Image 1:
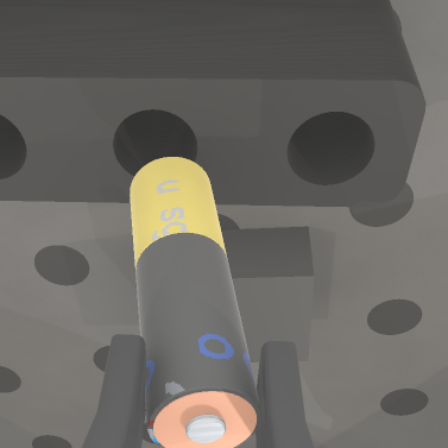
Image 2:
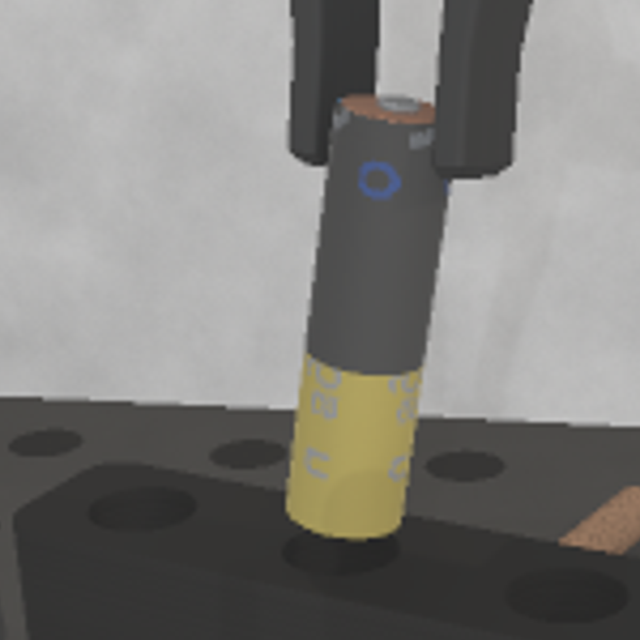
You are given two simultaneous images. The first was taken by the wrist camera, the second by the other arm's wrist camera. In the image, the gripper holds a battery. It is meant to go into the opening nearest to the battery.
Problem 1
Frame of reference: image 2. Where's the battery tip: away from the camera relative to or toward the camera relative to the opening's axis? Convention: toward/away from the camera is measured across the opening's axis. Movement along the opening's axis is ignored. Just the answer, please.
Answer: Toward
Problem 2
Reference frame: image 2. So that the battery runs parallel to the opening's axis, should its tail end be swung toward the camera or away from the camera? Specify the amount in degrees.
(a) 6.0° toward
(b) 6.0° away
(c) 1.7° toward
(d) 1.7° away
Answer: d
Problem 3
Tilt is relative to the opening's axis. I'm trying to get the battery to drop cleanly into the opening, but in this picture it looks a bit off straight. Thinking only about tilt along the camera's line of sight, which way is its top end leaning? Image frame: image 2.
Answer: Toward the camera
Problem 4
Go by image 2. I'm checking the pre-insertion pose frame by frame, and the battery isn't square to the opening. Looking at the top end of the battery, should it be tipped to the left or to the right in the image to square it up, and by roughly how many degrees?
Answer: To the left, about 8.8°
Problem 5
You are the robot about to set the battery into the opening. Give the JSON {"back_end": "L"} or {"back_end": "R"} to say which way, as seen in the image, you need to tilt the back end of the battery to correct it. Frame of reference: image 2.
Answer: {"back_end": "L"}
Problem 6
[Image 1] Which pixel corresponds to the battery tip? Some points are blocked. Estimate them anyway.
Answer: (170, 191)
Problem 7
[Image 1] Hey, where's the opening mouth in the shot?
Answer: (155, 147)
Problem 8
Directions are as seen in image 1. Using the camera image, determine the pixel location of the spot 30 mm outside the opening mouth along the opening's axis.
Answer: (143, 233)
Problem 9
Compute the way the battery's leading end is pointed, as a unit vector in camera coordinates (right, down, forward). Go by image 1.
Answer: [-0.09, -0.70, 0.71]
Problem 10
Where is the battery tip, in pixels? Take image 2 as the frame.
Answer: (343, 514)
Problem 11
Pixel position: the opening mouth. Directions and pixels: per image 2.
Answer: (341, 549)
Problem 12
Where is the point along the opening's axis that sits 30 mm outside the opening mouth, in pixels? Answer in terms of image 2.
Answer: (334, 374)
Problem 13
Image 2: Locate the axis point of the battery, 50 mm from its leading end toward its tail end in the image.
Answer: (384, 207)
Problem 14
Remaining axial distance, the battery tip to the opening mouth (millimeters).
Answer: 9 mm
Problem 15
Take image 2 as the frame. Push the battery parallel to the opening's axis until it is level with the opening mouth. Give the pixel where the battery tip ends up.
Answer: (345, 566)
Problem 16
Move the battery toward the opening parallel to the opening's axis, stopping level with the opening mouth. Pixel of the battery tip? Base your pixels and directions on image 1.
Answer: (172, 167)
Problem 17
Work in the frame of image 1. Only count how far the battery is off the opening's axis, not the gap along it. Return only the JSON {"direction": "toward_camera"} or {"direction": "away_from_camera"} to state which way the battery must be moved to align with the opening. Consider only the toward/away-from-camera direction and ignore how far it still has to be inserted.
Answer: {"direction": "toward_camera"}
